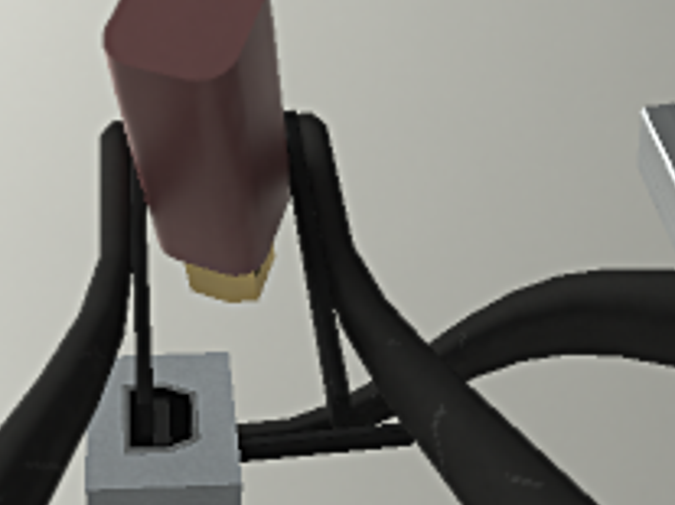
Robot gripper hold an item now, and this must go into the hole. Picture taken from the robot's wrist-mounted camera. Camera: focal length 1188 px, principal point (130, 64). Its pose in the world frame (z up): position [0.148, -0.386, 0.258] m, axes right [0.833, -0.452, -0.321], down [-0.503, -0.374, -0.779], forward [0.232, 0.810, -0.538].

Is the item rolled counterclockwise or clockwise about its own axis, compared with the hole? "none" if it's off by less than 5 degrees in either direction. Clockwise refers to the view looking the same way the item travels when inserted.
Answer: clockwise

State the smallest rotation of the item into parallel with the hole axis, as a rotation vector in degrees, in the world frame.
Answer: [-8, 12, 4]

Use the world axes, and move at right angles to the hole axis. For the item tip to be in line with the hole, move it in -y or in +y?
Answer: +y

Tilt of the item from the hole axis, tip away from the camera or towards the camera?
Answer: away

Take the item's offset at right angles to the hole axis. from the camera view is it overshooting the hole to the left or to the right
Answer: to the right

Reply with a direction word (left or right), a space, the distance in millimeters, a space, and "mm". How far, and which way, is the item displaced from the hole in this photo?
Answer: right 8.9 mm

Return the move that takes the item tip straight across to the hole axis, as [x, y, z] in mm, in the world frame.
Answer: [-7.2, 4.4, 2.5]

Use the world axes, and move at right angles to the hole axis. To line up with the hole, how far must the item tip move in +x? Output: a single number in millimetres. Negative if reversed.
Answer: -7.2
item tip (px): (235, 270)
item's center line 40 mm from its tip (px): (192, 45)
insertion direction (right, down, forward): [0.04, 0.78, 0.62]
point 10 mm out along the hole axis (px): (158, 367)
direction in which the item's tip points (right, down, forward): [0.16, 0.61, 0.78]
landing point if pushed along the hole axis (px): (232, 418)
